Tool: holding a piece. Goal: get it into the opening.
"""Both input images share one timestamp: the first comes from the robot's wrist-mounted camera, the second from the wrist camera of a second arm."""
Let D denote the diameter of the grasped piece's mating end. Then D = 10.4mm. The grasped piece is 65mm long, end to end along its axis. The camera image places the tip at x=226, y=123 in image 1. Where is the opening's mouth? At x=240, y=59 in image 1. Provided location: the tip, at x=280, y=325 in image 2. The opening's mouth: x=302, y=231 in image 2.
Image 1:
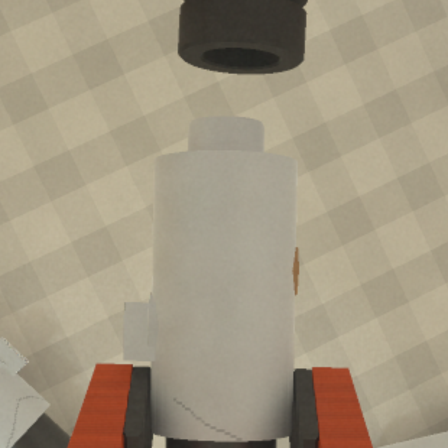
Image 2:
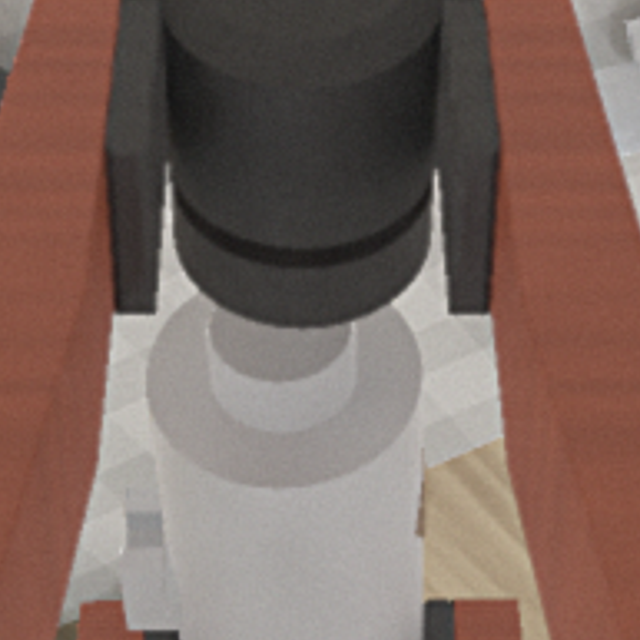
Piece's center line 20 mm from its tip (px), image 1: x=223, y=271
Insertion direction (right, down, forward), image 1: [0.05, -1.00, -0.04]
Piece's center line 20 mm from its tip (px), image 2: x=292, y=494
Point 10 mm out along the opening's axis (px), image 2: x=302, y=326
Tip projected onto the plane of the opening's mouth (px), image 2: x=279, y=239
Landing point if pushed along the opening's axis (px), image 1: x=229, y=57
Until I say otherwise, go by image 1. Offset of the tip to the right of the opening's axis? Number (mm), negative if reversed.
-1.5
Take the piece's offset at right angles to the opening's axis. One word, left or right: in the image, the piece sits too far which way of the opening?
left
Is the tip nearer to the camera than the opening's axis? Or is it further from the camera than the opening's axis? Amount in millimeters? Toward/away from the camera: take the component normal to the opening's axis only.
0.8 mm nearer
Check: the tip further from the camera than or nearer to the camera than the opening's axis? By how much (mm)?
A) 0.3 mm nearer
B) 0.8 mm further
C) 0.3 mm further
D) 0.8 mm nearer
D
